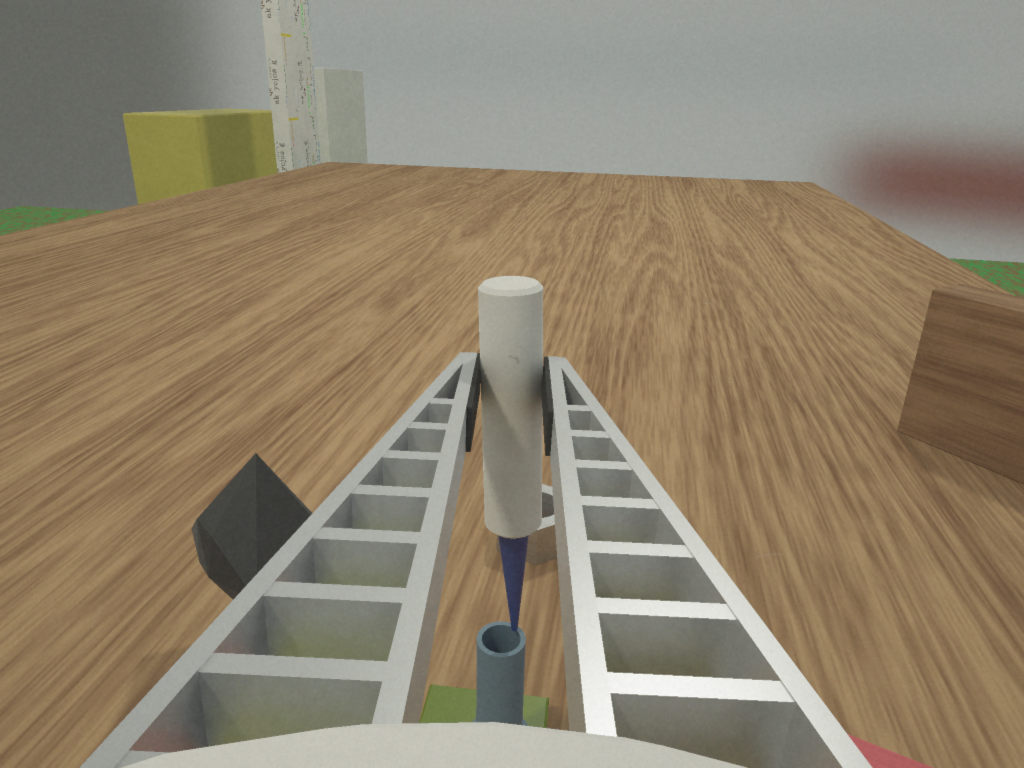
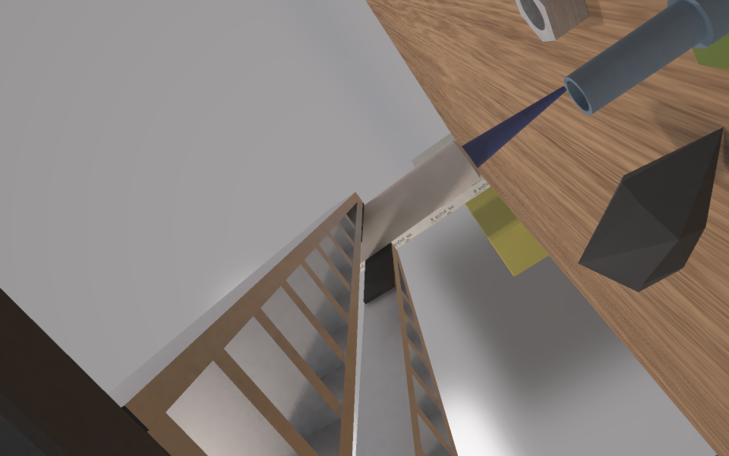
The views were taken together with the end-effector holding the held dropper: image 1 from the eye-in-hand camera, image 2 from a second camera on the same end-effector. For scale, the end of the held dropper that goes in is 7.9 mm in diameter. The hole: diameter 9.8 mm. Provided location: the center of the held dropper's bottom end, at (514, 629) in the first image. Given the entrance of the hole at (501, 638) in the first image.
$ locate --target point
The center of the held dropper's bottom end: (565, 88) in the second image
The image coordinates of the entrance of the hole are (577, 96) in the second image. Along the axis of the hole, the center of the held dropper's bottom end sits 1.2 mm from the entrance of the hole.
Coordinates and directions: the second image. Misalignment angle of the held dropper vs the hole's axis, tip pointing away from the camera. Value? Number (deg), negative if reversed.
-1
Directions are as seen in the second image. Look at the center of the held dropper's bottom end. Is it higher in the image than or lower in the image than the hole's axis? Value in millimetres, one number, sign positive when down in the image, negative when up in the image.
-3.7
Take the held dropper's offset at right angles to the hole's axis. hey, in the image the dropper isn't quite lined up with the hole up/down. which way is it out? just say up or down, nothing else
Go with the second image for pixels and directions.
up
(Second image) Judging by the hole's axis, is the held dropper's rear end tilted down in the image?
yes
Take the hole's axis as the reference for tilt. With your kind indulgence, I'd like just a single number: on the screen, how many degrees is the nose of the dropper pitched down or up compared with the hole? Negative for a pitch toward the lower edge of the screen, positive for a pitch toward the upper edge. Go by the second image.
+2°
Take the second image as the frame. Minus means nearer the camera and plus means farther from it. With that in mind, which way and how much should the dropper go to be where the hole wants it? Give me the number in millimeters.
-1.1 mm
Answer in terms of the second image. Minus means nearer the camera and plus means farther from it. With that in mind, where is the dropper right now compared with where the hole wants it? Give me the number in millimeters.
+1.1 mm
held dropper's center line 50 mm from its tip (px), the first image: (512, 454)
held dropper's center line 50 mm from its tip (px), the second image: (415, 196)
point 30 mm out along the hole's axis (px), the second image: (482, 160)
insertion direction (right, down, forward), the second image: [0.81, -0.55, -0.19]
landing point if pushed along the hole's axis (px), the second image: (569, 85)
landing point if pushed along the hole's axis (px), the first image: (514, 633)
